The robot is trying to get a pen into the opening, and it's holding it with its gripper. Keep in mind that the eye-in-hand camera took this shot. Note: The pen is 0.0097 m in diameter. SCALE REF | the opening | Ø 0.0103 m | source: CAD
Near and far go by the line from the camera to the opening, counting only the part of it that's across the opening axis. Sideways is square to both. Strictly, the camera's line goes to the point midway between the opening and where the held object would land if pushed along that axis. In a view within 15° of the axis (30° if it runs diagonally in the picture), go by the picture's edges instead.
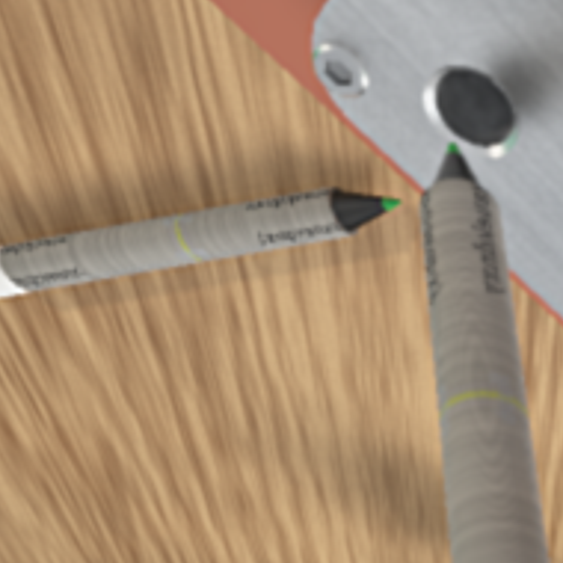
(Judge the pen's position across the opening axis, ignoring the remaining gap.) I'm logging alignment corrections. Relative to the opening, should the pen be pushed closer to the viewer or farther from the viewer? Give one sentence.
It should be pushed closer to the viewer.
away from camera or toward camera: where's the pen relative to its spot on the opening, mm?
away from camera, 2.9 mm
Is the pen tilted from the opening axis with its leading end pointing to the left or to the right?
left
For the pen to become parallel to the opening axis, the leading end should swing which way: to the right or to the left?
right
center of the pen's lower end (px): (452, 144)
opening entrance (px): (472, 112)
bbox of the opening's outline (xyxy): [431, 72, 512, 150]
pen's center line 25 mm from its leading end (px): (468, 279)
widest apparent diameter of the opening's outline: 92 px
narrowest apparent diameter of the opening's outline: 65 px
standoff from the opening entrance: 4.7 mm
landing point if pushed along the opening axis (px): (461, 127)
